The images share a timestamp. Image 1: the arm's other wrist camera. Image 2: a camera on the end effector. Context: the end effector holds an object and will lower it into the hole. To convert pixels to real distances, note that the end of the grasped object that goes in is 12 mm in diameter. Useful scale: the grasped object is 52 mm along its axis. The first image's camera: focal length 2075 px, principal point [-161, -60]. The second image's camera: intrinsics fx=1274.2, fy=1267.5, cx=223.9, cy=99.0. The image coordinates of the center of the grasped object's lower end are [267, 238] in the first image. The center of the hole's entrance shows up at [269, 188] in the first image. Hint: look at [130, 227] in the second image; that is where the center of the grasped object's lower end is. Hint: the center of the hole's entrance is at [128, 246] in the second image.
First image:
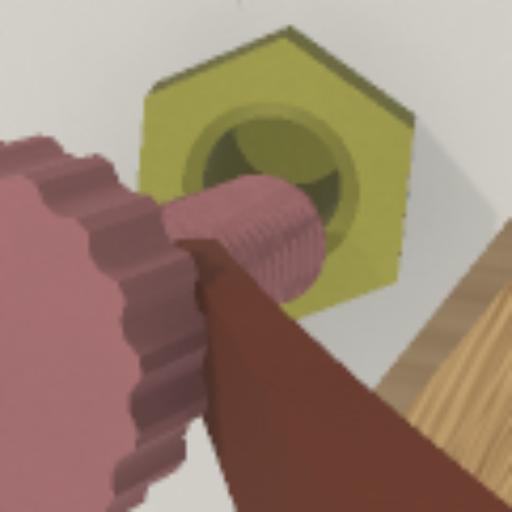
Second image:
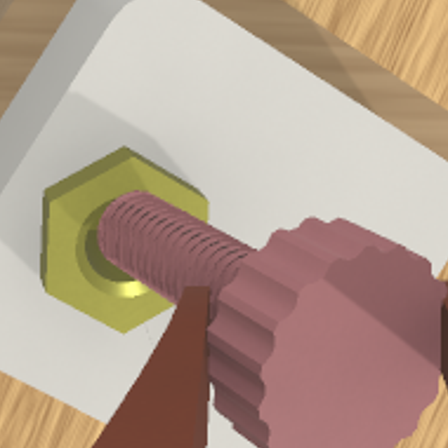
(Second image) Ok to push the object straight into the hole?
Not yet. Swing the object's rear end 19.1° left and 2.9° up in the image, pivoting on its leading end. Move the object 4 mm down in the image. Then push it straight in.
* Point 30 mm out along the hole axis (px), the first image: [235, 276]
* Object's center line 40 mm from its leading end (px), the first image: [45, 325]
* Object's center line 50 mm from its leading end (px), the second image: [348, 356]
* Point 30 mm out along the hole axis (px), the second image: [172, 318]
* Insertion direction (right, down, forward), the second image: [-0.26, -0.20, 0.95]
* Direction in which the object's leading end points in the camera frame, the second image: [-0.56, -0.22, 0.80]
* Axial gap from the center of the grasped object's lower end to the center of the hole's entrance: 3 mm
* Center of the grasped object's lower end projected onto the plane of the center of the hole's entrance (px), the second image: [126, 222]
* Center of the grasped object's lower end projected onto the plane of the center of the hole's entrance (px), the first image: [270, 229]

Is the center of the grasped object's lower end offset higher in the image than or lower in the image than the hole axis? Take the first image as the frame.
Lower

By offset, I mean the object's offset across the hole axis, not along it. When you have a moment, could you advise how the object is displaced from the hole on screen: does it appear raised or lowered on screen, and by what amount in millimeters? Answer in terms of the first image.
Lowered, 4 mm
